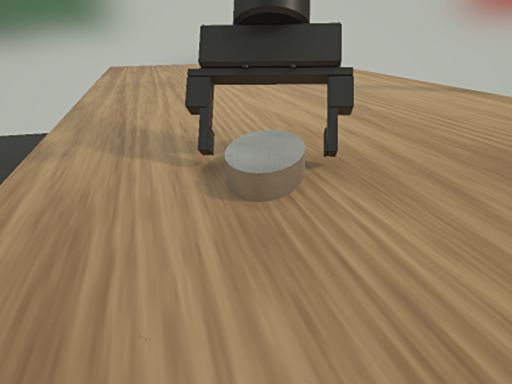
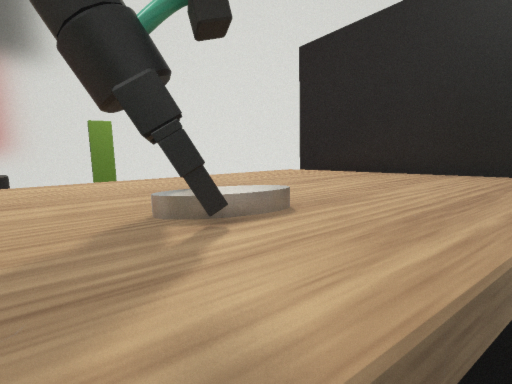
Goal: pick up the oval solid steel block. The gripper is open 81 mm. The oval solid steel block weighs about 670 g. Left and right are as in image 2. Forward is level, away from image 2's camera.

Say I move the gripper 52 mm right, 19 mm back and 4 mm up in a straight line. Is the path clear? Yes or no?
No
